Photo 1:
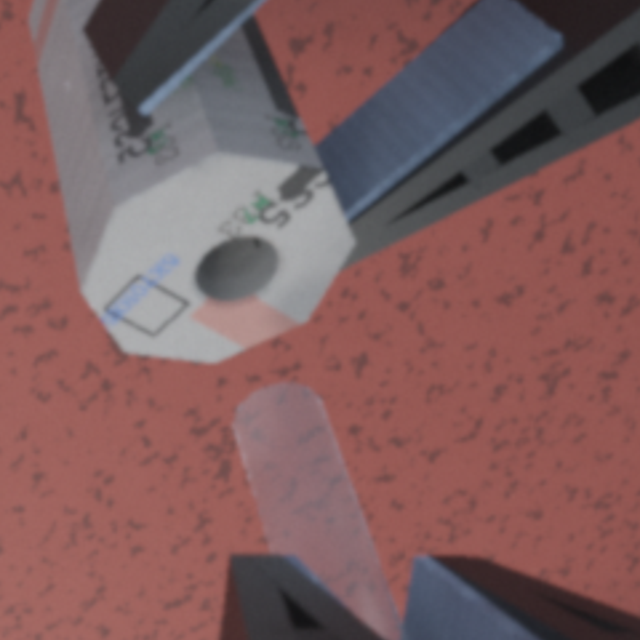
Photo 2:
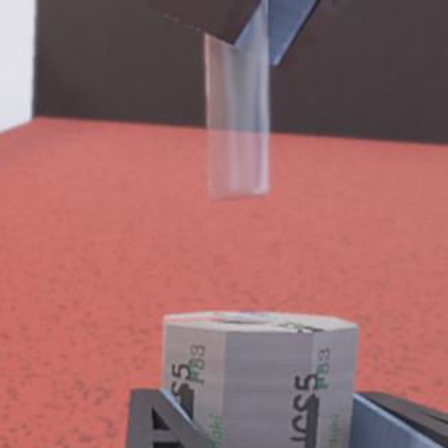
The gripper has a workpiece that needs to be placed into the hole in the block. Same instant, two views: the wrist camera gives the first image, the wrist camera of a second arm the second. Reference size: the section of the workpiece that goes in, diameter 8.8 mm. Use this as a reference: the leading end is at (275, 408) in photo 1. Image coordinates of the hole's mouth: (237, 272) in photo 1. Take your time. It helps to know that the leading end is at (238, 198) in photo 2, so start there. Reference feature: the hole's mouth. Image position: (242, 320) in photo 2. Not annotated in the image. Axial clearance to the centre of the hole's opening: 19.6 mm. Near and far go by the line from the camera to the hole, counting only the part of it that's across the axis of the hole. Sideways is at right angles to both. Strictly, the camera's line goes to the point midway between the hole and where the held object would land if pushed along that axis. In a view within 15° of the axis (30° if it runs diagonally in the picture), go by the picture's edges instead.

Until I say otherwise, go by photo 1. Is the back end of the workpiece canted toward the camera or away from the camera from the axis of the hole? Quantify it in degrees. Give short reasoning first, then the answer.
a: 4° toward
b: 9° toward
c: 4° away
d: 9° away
Leading end at (275, 408)
20 mm back along its center line: (329, 574)
If it were straight, that would be at (326, 568)
The difference has a component of 7.5 px away from the camera
At about 5.84 px/mm, that's 7.5 / 5.84 = 1.3 mm
Its back end leans asin(1.3 / 20) = 4° that way, so its leading end points toward the camera
Final answer: c

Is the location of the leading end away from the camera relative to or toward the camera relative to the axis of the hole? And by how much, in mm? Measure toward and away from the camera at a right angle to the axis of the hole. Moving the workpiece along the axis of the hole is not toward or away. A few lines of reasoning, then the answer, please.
Photo 1: leading end at (275, 408), hole at (237, 272)
Photo 2: leading end at (238, 198), hole at (242, 320)
Let g be the gap along the axis, d the offset away from photo 1's camera, and s the offset to the right in photo 1
s ≈ -0.7 mm
In photo 1 it looks 14.3 mm out along the axis: 0.68 g + 0.73 d = 14.3
In photo 2 it looks 19.5 mm out along the axis: 0.99 g - 0.1 s = 19.5
Solving: g = 19.6 mm, d = 1.3 mm
Final answer: Away, 1.3 mm
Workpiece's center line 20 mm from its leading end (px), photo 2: (236, 66)
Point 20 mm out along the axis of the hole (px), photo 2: (248, 194)
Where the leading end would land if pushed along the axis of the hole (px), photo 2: (232, 320)
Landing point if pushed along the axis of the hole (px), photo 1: (234, 283)
